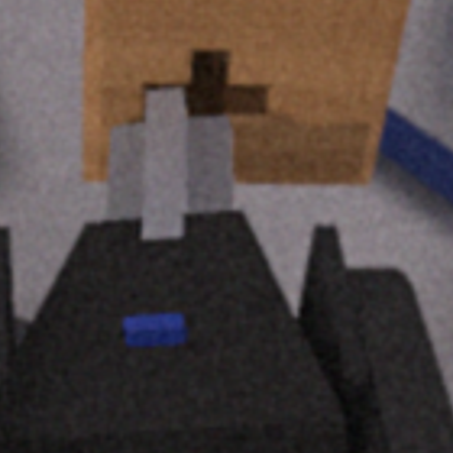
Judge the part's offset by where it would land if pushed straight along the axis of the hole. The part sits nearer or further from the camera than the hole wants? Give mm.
Further, 1.6 mm.
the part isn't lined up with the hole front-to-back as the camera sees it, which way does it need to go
forward, toward the camera
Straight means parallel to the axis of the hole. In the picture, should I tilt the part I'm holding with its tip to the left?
Yes
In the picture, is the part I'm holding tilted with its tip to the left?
No
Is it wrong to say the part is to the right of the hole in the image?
Yes
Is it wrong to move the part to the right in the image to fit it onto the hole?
No
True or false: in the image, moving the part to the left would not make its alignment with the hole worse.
False
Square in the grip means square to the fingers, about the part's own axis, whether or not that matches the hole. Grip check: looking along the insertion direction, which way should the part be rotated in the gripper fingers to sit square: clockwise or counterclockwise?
Clockwise
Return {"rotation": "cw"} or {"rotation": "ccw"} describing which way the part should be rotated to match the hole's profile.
{"rotation": "cw"}
